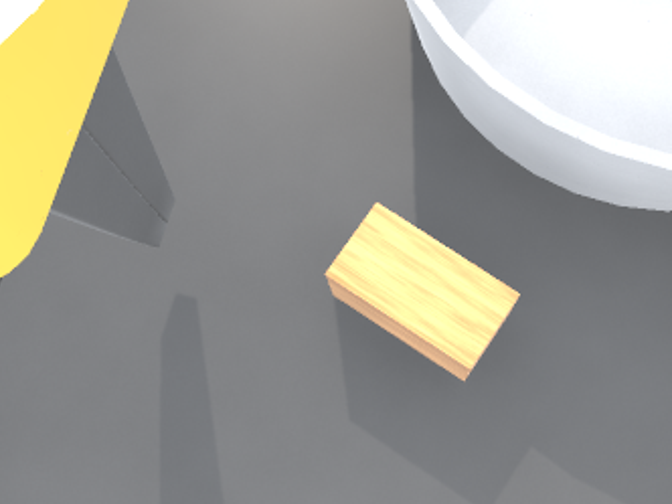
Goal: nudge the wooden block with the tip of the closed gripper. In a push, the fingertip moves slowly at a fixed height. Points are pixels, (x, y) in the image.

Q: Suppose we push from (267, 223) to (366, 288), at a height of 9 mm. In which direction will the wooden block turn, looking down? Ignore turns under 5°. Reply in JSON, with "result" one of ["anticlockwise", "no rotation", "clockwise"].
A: {"result": "anticlockwise"}
